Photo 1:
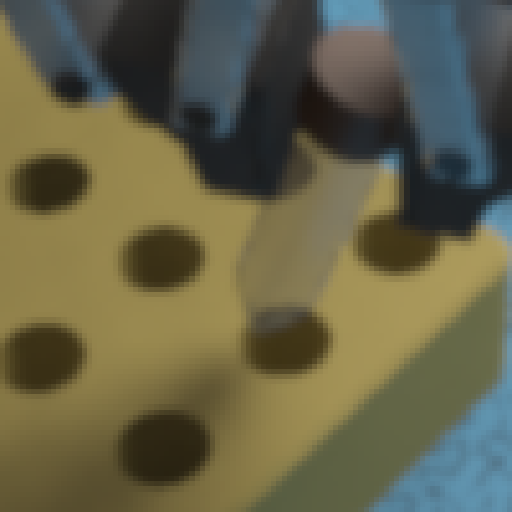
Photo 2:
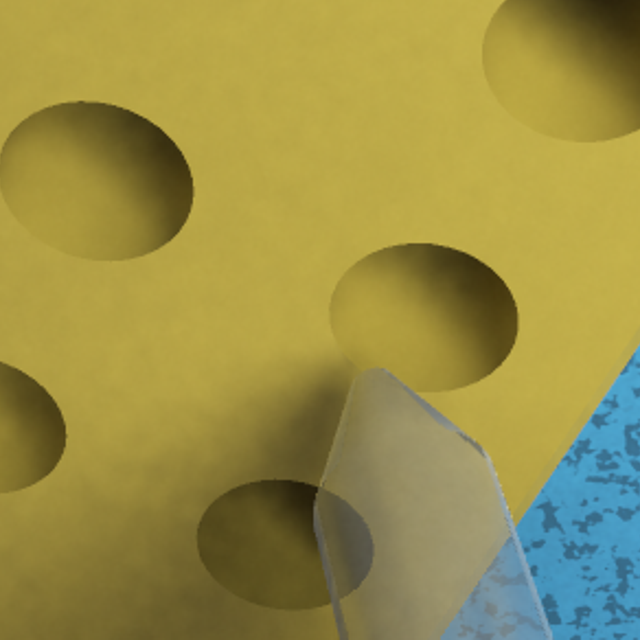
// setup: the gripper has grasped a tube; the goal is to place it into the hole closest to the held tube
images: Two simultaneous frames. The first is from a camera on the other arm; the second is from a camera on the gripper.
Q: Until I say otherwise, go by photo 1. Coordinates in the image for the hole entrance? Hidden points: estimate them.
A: (285, 340)
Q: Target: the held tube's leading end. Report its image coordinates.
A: (258, 325)
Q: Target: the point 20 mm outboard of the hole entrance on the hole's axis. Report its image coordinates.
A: (277, 239)
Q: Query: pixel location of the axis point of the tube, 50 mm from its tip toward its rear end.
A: (367, 81)
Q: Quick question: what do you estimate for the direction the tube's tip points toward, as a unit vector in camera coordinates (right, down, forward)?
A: [-0.38, 0.58, 0.72]
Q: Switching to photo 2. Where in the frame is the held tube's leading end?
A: (372, 384)
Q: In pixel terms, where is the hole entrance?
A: (423, 319)
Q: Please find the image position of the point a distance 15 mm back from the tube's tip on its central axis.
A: (421, 556)
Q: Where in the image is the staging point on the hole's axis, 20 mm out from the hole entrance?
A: (388, 547)
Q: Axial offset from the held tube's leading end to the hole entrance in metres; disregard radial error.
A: 0.0045 m
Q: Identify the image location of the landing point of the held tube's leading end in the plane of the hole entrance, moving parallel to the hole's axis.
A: (381, 338)
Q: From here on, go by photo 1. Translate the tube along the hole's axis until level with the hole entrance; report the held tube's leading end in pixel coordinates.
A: (260, 346)
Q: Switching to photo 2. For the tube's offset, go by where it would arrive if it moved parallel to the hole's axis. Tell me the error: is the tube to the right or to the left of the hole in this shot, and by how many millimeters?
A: To the left, 2.7 millimeters
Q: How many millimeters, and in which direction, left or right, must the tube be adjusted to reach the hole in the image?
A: 2.7 mm, right
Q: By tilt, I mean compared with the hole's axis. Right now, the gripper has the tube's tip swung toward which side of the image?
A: Left
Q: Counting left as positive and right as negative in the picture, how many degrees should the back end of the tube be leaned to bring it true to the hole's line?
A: 18°
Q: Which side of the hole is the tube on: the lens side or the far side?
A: the far side
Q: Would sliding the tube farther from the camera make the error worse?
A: Yes
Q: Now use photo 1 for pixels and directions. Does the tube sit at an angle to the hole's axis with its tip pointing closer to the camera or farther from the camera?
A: farther
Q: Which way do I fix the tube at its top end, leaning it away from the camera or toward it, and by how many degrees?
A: Away from the camera, 7°
